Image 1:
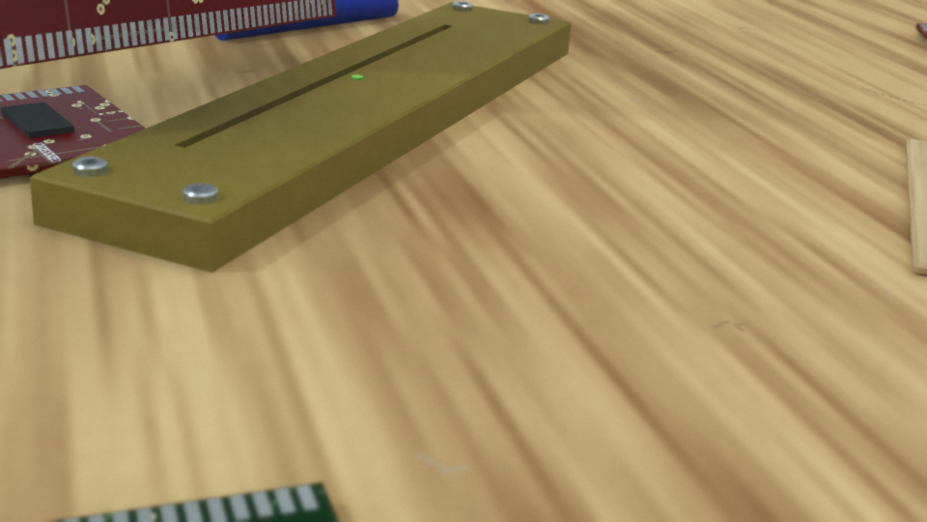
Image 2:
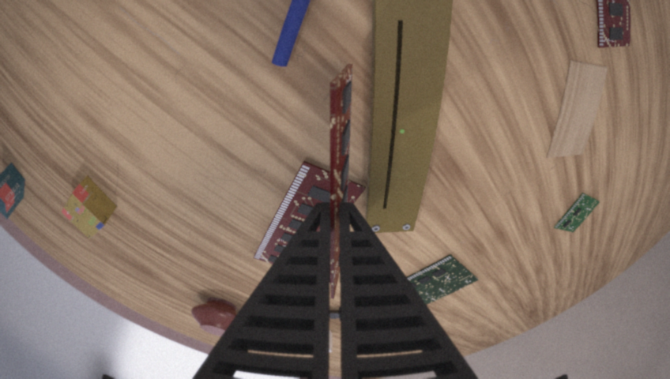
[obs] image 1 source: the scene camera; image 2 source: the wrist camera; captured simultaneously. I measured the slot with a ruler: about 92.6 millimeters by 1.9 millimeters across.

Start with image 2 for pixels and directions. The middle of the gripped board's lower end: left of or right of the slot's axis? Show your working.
Leading end at (347, 171), slot at (393, 130)
Gap along the axis ≈ 6.4 mm
Pushed straight in, it lands at (346, 163)
Its miss has a component of 52.5 px left
Scale that way ≈ 2.28 px/mm
Offset = 52.5 / 2.28 = 23.0 mm
So: left
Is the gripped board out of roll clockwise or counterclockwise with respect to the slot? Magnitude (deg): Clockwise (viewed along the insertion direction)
clockwise, 2°
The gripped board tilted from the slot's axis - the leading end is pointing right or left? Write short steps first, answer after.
Leading end at (347, 171)
30 mm back along its center line: (334, 216)
If it were straight, that would be at (349, 222)
The difference has a component of 12.6 px left
At about 2.85 px/mm, that's 12.6 / 2.85 = 4.4 mm
Its back end leans asin(4.4 / 30) = 8° that way, so its leading end points right
So: right
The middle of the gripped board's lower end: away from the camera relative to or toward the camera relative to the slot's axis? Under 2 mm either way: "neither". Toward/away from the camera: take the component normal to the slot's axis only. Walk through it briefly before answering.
Image 2: leading end at (347, 171), slot at (393, 130)
Image 1: leading end at (186, 39), slot at (338, 75)
Let g be the gap along the axis, d the offset away from image 2's camera, and s the offset to the right in image 2
s ≈ -23.0 mm
In image 2 it looks 9.2 mm out along the axis: 0.5 g + 0.85 d + 0.17 s = 9.2
In image 1 it looks 5.0 mm out along the axis: 0.96 g - 0.26 d - 0.08 s = 5.0
Solving: g = 6.4 mm, d = 11.6 mm
So: away
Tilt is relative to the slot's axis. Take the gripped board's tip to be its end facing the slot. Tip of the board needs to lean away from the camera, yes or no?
No
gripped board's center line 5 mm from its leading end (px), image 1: (183, 8)
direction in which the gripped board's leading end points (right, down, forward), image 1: [0.05, 0.96, 0.26]
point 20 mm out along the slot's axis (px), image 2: (403, 156)
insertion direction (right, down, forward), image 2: [0.00, -0.65, 0.76]
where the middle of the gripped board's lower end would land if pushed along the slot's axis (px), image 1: (187, 76)
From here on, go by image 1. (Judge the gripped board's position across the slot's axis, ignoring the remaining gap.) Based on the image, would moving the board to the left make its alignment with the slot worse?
Yes
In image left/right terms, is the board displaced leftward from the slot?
Yes
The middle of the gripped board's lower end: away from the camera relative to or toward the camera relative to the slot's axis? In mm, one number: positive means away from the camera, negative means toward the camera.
-2.8
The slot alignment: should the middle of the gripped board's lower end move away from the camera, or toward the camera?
away
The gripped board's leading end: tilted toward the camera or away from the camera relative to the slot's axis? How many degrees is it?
toward, 10°
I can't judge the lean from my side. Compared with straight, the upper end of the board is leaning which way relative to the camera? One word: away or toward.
away
